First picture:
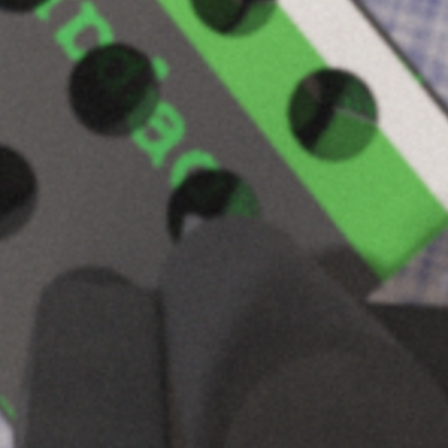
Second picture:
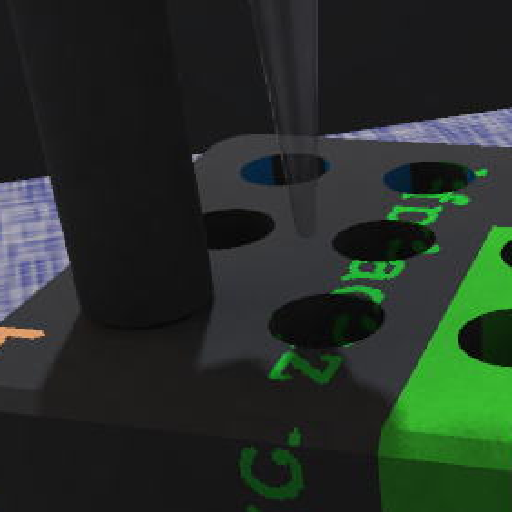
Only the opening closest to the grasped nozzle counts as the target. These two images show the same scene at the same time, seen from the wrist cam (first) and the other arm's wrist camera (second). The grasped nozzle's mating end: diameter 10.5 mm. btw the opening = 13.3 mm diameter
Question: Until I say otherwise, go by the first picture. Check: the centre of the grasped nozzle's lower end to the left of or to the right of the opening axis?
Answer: left
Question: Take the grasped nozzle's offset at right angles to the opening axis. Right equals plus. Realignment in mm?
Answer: 3.7 mm
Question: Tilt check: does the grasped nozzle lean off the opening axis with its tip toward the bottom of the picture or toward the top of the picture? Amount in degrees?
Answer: down, 1°
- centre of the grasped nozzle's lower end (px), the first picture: (192, 222)
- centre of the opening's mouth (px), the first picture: (213, 216)
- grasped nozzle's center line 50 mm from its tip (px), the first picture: (241, 308)
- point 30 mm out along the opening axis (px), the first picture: (239, 259)
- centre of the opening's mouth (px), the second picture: (326, 319)
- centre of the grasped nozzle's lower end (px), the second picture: (306, 233)
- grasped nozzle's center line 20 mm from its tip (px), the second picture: (288, 51)
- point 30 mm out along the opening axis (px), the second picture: (297, 49)
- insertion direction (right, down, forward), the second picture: [0.03, 0.83, 0.55]
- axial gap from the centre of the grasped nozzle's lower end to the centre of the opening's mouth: 9.0 mm
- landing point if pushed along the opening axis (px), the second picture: (314, 306)
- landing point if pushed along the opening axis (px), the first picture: (186, 211)
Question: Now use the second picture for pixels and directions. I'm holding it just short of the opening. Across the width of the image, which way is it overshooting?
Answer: To the left.
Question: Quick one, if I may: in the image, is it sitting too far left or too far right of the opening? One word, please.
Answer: left
